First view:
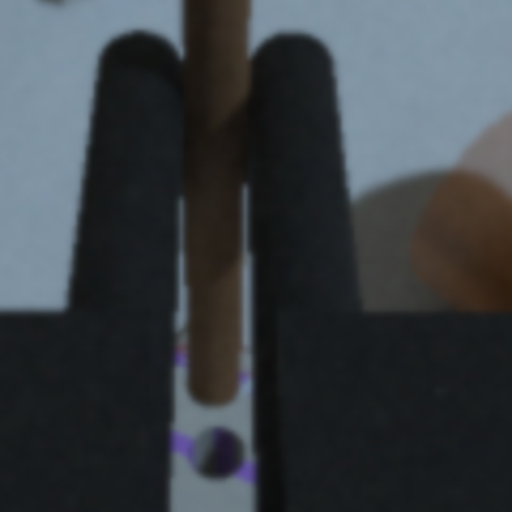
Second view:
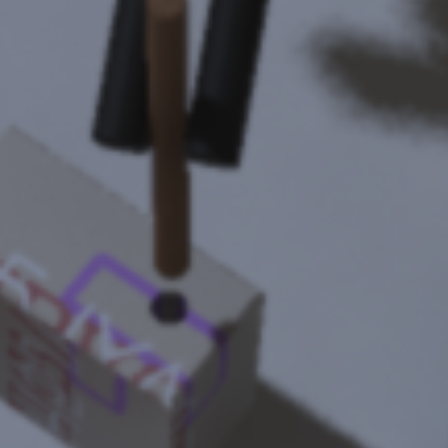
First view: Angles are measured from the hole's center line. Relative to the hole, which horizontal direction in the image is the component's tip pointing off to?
Left
